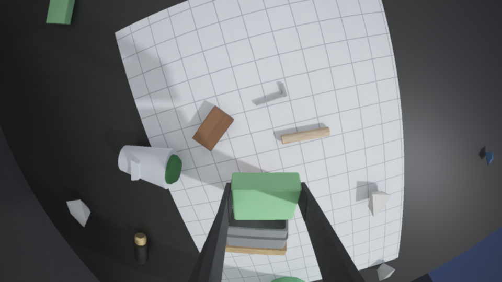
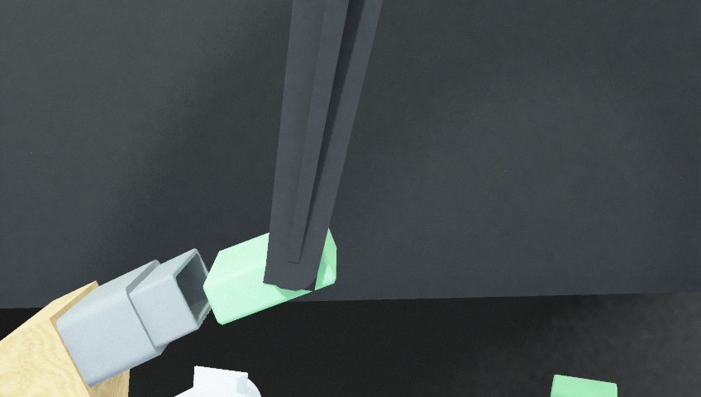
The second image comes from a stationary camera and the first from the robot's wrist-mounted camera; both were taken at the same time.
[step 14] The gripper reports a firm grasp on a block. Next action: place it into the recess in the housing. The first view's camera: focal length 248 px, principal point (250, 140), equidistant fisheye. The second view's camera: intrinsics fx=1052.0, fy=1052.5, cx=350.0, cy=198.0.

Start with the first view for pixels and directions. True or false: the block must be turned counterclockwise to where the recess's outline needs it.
False
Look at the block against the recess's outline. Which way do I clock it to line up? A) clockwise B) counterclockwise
A
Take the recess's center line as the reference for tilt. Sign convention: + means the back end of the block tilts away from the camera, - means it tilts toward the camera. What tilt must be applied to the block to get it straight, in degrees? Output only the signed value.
-4.6
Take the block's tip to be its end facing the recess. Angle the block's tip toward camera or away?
away
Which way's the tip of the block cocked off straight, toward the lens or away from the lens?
Toward
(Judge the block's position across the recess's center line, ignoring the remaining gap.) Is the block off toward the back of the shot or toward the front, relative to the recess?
Toward the back
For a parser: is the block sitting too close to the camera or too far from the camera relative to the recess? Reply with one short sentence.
It is too far from the camera.
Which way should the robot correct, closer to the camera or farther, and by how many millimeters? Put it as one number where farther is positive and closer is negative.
-2.5 mm
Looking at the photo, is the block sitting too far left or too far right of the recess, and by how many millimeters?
Too far right, 4.1 mm
